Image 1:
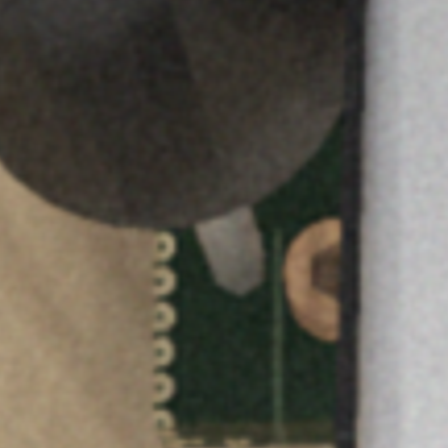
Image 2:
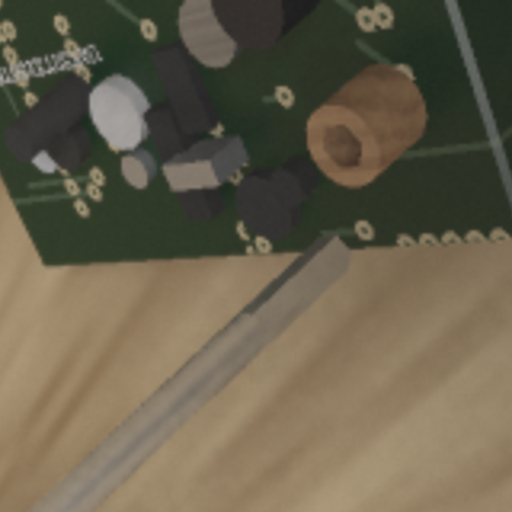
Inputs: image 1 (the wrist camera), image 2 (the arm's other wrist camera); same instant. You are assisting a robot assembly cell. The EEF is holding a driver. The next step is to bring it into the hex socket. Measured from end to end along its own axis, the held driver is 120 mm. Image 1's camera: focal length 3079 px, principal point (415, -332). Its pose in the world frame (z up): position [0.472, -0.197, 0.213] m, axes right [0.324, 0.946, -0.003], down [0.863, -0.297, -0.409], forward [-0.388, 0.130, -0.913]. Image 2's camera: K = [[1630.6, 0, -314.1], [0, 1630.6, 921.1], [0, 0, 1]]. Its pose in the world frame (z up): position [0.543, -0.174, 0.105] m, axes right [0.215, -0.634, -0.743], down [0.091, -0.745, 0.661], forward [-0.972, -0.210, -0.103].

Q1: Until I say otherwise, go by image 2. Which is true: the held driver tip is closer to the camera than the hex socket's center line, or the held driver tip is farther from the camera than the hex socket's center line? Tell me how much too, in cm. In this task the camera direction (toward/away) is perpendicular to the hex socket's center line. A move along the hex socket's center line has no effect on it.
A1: 0.20 cm farther
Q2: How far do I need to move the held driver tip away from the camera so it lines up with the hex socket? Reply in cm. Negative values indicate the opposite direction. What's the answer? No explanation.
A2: -0.20
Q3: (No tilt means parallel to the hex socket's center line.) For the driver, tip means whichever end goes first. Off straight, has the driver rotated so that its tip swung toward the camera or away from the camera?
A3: Away from the camera
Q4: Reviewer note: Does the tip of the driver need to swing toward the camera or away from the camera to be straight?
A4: The tip needs to swing 3° toward the camera.
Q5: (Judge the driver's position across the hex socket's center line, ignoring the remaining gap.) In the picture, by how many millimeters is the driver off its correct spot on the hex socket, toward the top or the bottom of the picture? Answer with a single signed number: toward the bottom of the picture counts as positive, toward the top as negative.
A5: +5.8 mm
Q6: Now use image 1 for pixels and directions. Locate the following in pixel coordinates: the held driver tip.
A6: (240, 268)
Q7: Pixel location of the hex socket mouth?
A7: (337, 271)
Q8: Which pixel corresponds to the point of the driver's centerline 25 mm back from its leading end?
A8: (213, 190)
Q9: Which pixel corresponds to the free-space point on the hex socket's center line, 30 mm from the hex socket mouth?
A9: (323, 148)
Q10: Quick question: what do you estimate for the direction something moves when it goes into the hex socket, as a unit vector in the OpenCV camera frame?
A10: [0.00, 0.41, 0.91]
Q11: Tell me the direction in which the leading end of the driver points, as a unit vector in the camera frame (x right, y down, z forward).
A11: [0.01, 0.36, 0.93]
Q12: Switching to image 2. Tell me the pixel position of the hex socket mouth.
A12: (342, 146)
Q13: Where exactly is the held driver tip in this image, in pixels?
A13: (335, 251)
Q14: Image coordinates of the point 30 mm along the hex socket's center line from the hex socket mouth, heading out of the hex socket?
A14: (61, 391)
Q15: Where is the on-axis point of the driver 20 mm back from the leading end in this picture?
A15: (163, 414)
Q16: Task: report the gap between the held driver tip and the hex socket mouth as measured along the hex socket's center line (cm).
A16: 0.44
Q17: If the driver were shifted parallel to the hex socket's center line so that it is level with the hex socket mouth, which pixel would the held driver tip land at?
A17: (375, 216)
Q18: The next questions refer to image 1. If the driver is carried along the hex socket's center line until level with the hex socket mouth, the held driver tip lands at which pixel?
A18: (244, 284)
